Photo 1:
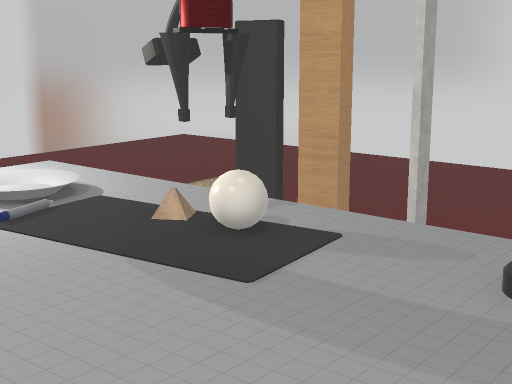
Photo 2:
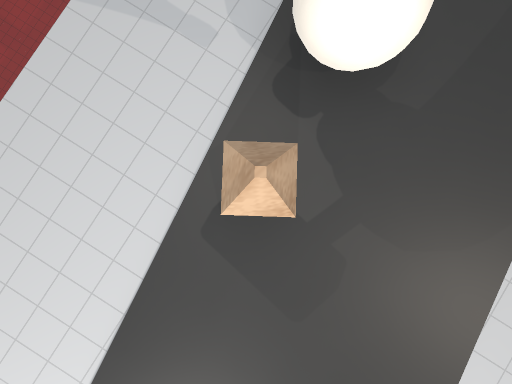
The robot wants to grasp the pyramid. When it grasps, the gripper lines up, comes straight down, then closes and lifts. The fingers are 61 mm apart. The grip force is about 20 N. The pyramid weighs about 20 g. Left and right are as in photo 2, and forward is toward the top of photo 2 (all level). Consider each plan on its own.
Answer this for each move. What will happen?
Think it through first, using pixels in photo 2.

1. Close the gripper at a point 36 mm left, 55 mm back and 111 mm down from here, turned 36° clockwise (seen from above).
Open fingertips: (275, 118) and (296, 221)
Their height above the table: 23 mm
Way in: clear.
The fingers overlap it by 4 mm from their tips.
They meet a corner or a slope.
That's too steep for friction to hold.
Answer: It slips out as the fingers close.

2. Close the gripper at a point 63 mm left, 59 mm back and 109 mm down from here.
Open fingertips: (198, 141) and (277, 213)
Their height above the table: 25 mm
Way in: clear.
The fingers overlap it by 10 mm from their tips.
They meet a corner or a slope.
That's too steep for friction to hold.
Answer: It slips out of the fingers as they lift.
